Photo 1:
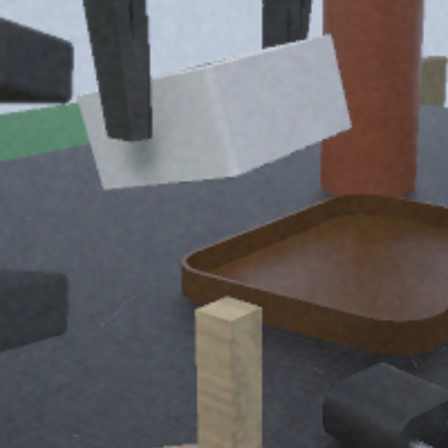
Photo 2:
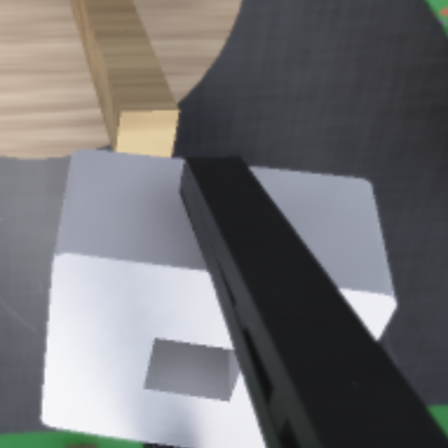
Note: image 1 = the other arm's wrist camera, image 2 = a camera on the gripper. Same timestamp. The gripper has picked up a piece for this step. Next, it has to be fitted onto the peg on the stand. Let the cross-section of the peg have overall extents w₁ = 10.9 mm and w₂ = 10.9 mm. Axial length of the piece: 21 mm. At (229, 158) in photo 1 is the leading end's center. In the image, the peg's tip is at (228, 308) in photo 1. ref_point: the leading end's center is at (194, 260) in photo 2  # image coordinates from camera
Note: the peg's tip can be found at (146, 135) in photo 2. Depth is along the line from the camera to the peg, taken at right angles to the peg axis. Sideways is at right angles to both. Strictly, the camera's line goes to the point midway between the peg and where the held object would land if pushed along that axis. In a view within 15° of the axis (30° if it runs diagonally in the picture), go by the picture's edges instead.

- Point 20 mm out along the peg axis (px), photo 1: (227, 226)
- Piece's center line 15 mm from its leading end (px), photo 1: (212, 92)
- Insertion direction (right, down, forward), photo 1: [-0.01, 0.96, 0.28]
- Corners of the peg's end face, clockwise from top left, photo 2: (120, 111), (179, 110), (171, 158), (115, 159)
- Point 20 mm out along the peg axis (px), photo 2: (169, 199)
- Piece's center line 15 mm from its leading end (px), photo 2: (193, 336)
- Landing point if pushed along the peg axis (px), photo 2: (149, 135)
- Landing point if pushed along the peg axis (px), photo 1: (230, 309)
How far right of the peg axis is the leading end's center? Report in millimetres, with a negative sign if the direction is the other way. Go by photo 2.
+1
